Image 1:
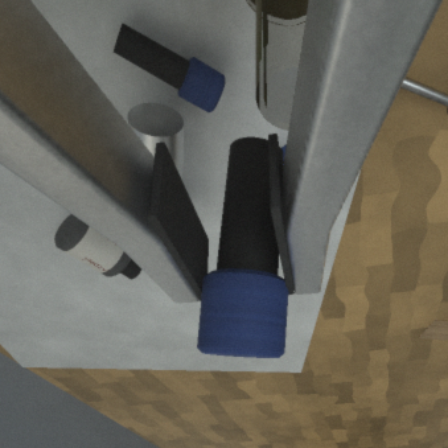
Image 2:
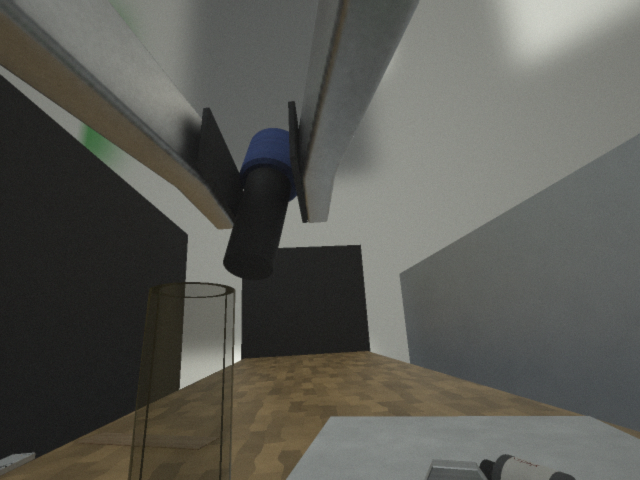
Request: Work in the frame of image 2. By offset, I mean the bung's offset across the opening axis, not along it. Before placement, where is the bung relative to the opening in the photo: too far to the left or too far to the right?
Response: It's too far to the right.

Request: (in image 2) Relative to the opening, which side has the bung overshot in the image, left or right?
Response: Right

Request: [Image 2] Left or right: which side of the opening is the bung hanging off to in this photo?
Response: right

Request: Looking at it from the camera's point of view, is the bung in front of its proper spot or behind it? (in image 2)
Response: behind

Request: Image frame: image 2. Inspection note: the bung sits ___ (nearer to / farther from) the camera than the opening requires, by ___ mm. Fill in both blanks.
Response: Farther from, 4 mm

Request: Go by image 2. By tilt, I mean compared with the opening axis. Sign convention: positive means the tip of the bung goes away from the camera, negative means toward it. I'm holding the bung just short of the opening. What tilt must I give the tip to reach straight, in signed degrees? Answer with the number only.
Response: 17

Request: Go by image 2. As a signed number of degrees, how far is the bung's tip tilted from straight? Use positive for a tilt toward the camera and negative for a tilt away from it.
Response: +17°

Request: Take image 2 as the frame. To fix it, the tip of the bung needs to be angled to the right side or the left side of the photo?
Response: It needs to be angled to the right side.

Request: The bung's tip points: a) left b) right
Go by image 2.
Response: a

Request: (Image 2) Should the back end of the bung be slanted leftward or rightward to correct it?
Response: It should be slanted leftward.
